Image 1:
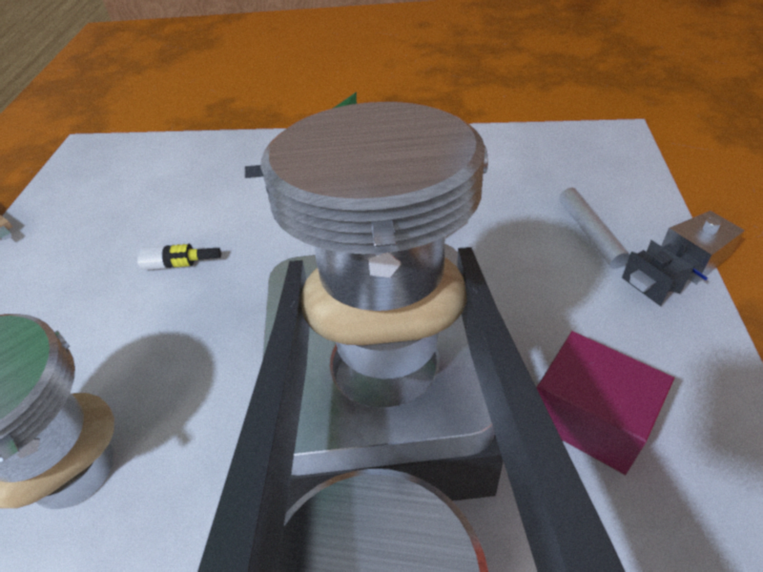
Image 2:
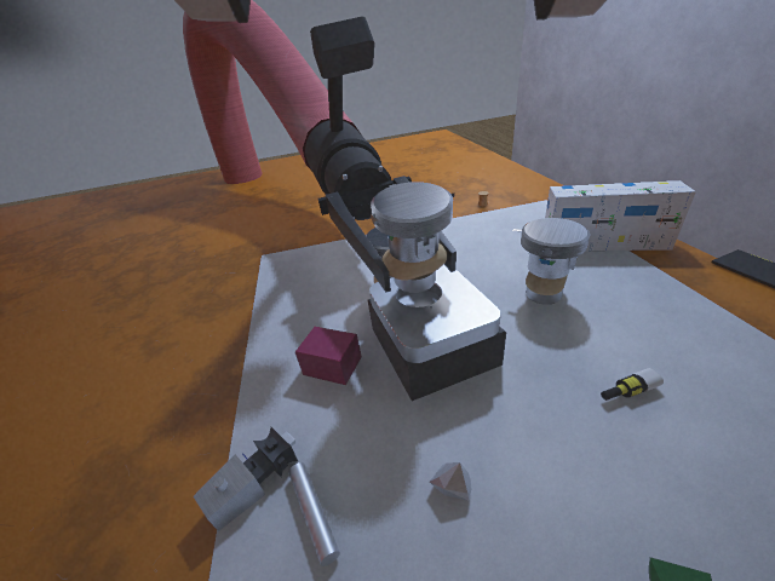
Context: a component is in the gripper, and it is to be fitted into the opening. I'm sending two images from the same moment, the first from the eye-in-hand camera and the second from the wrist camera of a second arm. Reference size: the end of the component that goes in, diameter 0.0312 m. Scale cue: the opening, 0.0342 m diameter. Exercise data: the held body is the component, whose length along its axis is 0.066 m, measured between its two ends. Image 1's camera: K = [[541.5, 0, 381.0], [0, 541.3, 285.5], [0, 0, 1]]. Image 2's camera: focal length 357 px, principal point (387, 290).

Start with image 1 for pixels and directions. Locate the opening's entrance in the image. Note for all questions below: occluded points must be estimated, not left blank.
(384, 359)
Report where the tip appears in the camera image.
(387, 341)
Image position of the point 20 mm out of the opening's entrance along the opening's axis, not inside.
(379, 321)
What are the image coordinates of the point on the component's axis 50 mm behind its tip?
(376, 203)
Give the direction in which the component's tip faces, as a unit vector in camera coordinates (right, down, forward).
[0.06, 0.75, 0.65]
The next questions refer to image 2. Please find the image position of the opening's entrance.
(418, 292)
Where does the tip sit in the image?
(415, 279)
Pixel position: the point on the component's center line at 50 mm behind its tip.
(412, 221)
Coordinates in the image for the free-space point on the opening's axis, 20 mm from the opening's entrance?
(417, 270)
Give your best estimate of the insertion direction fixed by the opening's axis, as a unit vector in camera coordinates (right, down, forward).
[0.11, 0.81, 0.58]
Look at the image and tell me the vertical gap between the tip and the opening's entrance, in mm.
11.7 mm
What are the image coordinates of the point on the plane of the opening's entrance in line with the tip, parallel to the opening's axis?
(416, 292)
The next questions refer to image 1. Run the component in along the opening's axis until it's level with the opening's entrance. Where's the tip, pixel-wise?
(389, 362)
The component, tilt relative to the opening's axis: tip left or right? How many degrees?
left, 1 deg
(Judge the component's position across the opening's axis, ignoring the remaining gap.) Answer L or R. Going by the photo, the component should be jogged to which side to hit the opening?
L
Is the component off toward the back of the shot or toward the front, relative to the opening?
Toward the front
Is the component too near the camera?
Yes
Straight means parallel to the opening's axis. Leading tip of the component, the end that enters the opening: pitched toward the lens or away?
Toward the lens
